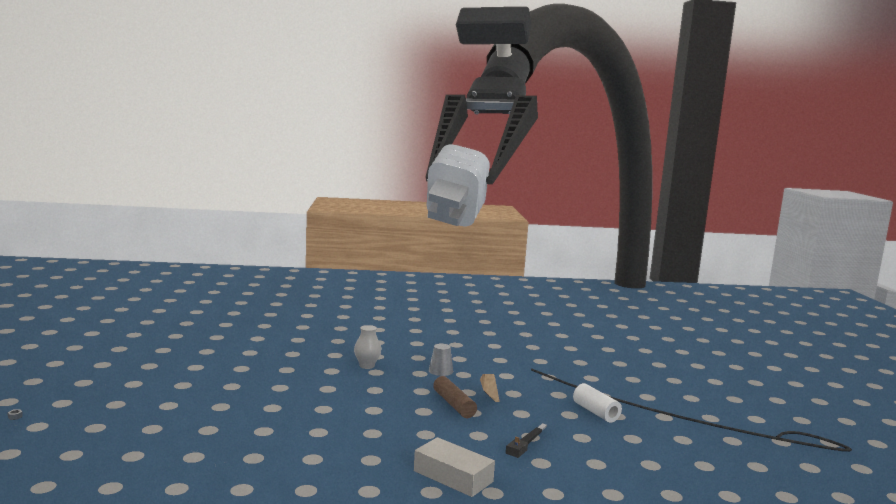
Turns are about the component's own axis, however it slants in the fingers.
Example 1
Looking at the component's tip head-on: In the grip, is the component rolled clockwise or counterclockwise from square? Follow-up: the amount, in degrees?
clockwise, 11.5 degrees

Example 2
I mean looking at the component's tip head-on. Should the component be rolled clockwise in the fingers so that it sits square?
no

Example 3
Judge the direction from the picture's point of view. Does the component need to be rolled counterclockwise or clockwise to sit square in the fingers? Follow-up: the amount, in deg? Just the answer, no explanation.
counterclockwise, 11.5 degrees
